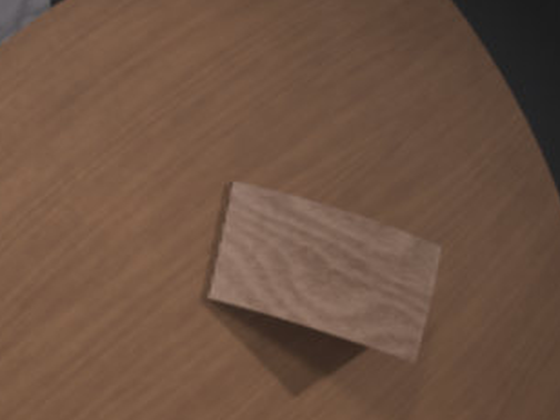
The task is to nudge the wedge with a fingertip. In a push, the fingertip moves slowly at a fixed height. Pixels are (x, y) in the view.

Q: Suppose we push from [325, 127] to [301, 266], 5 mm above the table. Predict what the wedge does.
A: It slides, and turns counterclockwise by about 40° (seen from above).
